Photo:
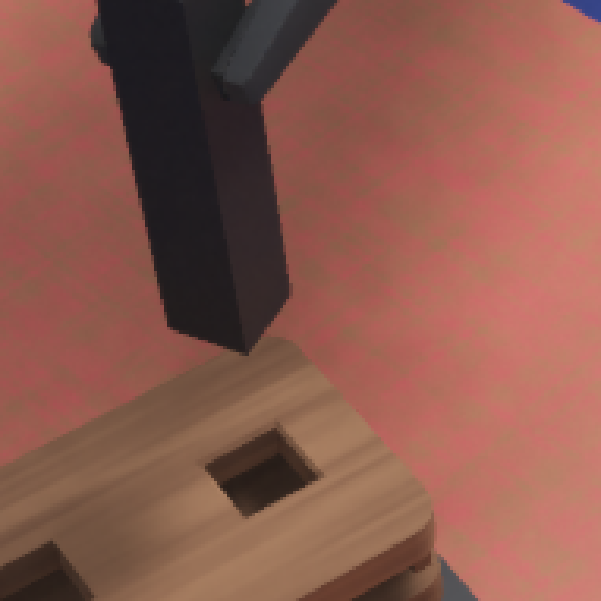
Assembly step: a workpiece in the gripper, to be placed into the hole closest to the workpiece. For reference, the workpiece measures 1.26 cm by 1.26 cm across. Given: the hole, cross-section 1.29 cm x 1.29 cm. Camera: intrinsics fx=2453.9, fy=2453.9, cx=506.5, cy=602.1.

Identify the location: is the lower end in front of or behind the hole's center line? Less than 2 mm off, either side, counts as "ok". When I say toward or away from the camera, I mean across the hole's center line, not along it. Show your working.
Lower end at [230, 311], hole at [259, 469]
Gap along the axis ≈ 34.8 mm
Pushed straight in, it lands at [263, 475]
Its miss has a component of 6.4 px toward the viewer
Scale that way ≈ 4.99 px/mm
Offset = 6.4 / 4.99 = 1.3 mm
Final answer: ok
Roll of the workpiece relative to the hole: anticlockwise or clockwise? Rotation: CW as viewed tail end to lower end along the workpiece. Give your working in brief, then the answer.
Across its lower end, its midline runs from [190, 298] to [269, 324]
Matched to the hole, that would run from [207, 284] to [253, 338]
So it's rolled about 30° anticlockwise
Final answer: anticlockwise
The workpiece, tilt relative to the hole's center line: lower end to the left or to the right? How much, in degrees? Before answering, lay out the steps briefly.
Lower end at [230, 311]
50 mm back along its center line: [176, 27]
If it were straight, that would be at [172, 23]
The difference has a component of 3.4 px to the right
At about 8.2 px/mm, that's 3.4 / 8.2 = 0.4 mm
Its tail end leans asin(0.4 / 50) = 0° that way
Final answer: 0°
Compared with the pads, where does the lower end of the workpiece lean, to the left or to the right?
left
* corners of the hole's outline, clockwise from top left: [201, 462], [274, 424], [318, 475], [244, 515]
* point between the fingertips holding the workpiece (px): [170, 74]
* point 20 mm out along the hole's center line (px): [241, 378]
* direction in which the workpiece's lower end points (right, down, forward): [0.04, 0.60, 0.80]
